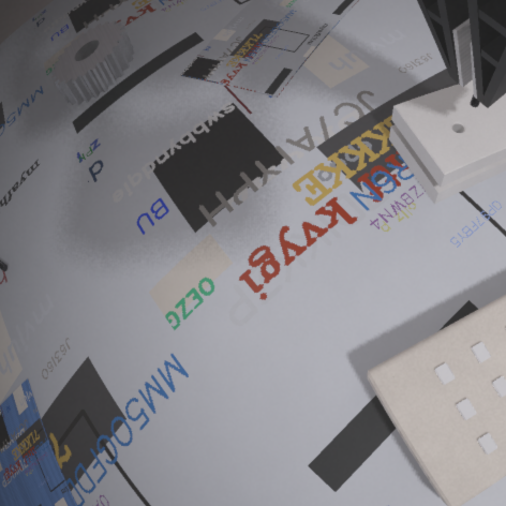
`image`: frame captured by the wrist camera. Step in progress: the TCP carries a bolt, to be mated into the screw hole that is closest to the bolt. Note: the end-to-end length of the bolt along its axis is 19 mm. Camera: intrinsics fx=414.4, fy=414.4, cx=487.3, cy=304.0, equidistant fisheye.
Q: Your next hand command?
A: Move the bolt 2 mm to the left and 2 mm nearer to the camera. Then guide it straight in.

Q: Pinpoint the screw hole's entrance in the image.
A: (458, 127)

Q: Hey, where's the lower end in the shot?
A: (474, 104)

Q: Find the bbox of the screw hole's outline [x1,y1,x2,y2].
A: [452, 122, 464, 132]

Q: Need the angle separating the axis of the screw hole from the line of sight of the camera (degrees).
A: 42

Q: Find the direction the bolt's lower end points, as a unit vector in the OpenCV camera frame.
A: [-0.27, 0.27, 0.92]

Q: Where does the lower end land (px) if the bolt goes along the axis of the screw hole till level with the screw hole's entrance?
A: (465, 126)

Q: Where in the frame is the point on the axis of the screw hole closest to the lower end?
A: (466, 105)
